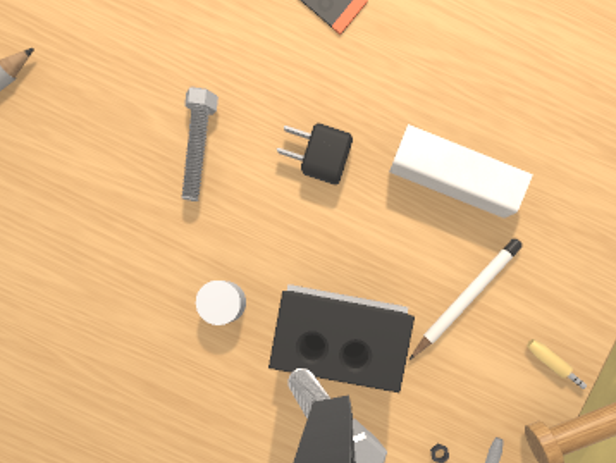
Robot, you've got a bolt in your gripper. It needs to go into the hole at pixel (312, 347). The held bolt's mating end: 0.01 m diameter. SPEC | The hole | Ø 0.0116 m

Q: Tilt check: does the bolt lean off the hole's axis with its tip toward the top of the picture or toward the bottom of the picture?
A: up
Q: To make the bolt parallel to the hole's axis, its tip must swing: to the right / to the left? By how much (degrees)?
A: right, 18°
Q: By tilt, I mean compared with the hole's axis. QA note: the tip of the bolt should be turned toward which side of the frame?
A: Right
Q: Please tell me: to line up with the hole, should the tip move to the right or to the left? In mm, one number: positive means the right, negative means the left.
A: 2.0
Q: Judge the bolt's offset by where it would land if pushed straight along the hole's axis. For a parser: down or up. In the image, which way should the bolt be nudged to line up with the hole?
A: up
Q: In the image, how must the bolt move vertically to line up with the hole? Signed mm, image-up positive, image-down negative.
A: +7.6 mm
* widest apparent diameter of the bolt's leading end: 27 px
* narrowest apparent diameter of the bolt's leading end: 24 px
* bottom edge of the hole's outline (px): [312, 360]
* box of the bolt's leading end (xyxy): [288, 367, 313, 392]
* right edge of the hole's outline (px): [325, 347]
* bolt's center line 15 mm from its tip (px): [311, 396]
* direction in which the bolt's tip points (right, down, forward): [-0.31, -0.24, 0.92]
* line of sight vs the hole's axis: 8°
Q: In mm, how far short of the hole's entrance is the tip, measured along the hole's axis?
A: Hard to tell when looking along the axis: about 21 to 42 mm. A look from the side would settle it.
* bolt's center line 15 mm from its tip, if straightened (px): [297, 389]
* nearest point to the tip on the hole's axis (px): [306, 359]
